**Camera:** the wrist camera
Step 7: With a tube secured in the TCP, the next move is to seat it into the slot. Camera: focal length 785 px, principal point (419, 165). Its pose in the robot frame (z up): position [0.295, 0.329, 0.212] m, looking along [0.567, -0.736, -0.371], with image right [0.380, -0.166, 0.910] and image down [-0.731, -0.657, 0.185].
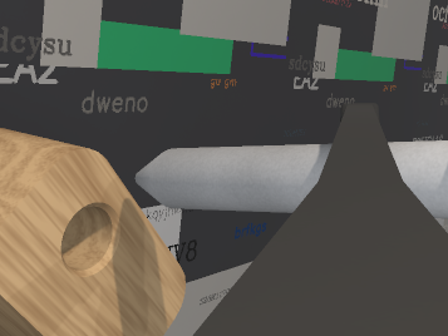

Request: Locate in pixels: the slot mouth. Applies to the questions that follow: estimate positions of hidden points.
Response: (92, 239)
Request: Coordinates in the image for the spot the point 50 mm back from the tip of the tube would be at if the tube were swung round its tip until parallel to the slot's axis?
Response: (293, 215)
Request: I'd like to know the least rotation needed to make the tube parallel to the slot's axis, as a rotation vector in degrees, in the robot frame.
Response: [16, 0, 0]
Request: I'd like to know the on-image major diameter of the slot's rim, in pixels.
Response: 67 px
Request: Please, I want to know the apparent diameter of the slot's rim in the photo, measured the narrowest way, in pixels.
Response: 47 px
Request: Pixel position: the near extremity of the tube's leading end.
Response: (135, 176)
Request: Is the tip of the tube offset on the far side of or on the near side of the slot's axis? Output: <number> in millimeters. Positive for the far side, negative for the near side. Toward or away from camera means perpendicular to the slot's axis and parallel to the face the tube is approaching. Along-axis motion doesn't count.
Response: 2.2
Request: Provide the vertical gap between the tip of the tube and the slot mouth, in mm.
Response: 7.8 mm
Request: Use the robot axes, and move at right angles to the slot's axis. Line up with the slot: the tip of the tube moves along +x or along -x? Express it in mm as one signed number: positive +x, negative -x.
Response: -18.5
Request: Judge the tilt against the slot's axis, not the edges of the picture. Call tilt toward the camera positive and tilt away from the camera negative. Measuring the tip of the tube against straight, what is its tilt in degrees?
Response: -14.3°
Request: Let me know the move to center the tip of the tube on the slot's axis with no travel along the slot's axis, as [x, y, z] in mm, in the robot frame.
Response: [-18.5, -7.4, 0.0]
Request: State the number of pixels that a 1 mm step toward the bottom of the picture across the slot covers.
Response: 3.7
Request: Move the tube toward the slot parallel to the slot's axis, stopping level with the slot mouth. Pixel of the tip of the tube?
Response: (119, 173)
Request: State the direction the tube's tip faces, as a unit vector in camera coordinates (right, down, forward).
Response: [-0.83, 0.01, 0.56]
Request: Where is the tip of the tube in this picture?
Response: (141, 178)
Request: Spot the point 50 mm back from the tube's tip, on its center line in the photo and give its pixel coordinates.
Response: (271, 178)
